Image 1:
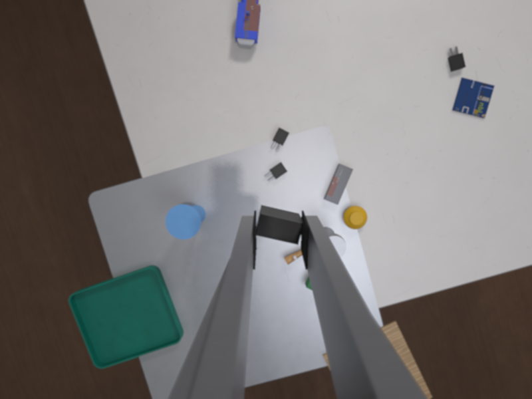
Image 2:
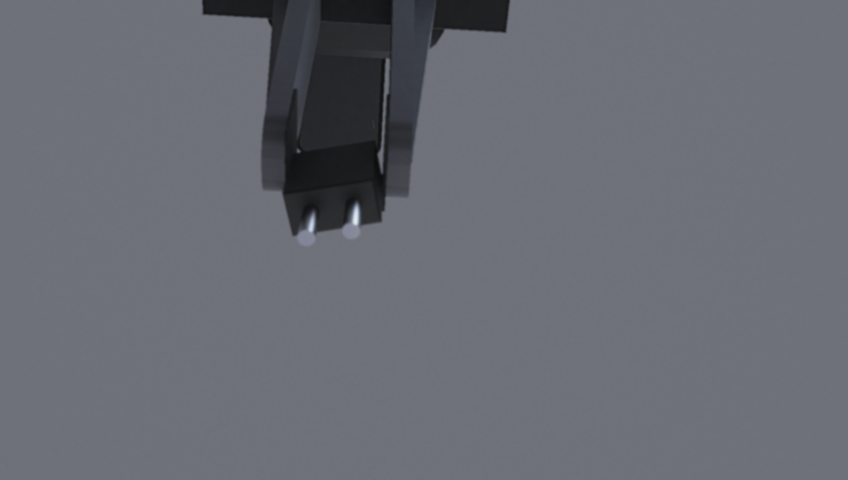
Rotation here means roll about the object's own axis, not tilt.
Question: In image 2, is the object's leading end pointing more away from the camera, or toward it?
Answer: toward
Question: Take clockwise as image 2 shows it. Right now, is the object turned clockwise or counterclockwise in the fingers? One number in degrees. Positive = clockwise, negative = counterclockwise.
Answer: -13
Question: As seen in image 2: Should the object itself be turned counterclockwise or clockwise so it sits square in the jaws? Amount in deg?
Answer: clockwise, 13°
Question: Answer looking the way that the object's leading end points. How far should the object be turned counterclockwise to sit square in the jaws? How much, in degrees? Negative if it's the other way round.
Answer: 13
